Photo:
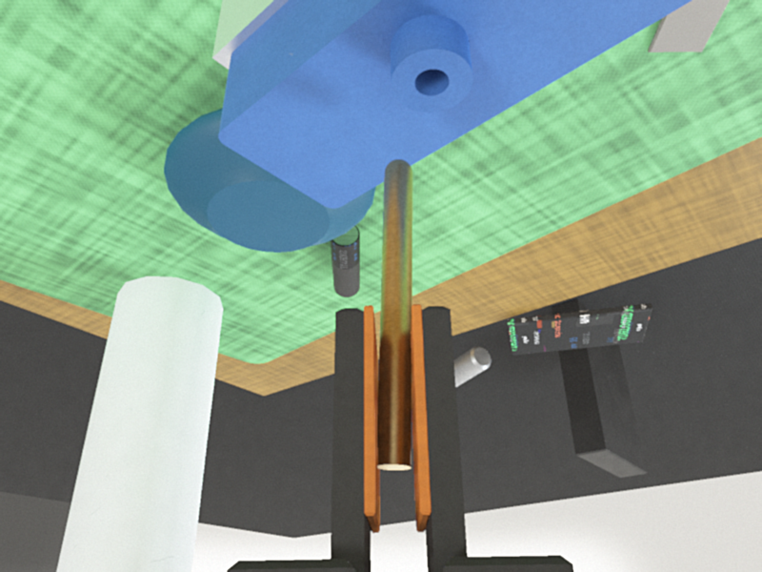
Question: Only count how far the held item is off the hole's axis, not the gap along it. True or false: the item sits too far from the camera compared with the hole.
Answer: True

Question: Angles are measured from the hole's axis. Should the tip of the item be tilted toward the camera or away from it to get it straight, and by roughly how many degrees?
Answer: Away from the camera, 5°

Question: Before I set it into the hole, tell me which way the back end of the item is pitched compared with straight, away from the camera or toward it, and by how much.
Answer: Away from the camera by 5°

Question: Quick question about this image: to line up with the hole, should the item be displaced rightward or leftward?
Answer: It should be displaced rightward.

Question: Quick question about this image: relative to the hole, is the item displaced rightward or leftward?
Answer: It's displaced leftward.

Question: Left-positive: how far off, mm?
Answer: 6.0 mm

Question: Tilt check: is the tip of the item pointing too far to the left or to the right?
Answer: right

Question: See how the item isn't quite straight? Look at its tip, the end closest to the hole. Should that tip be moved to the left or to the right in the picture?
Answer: Left

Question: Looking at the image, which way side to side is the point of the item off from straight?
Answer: Right
